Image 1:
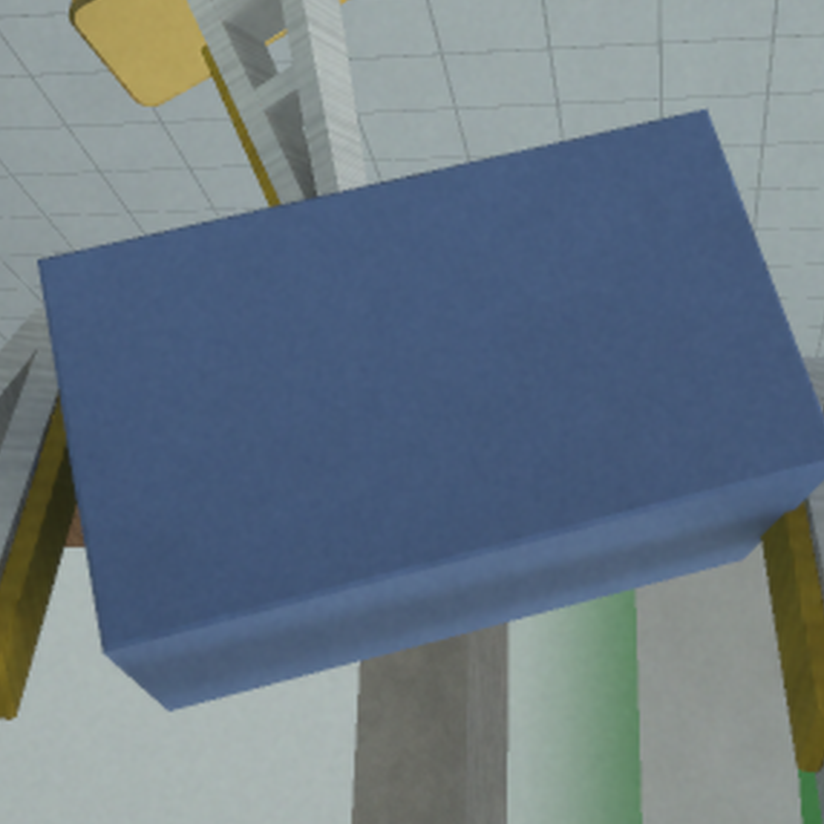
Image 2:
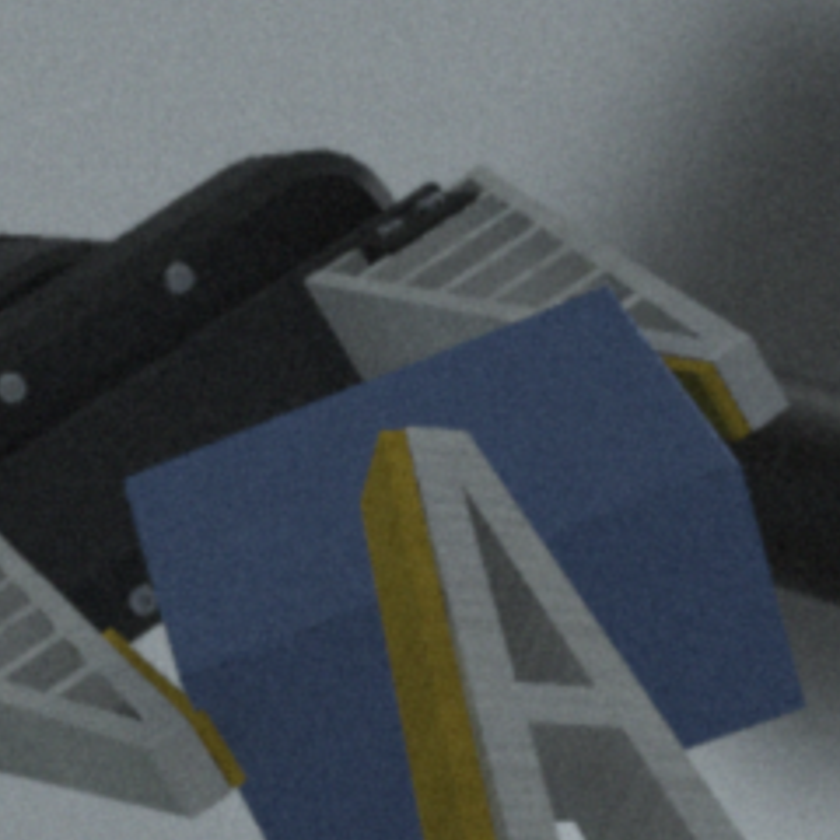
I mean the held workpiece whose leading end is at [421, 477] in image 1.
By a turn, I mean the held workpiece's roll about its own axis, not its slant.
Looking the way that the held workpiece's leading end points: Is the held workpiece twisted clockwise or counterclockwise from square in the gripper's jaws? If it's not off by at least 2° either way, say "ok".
counterclockwise

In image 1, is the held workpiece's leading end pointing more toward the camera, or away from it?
away

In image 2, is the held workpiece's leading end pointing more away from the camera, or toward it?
toward
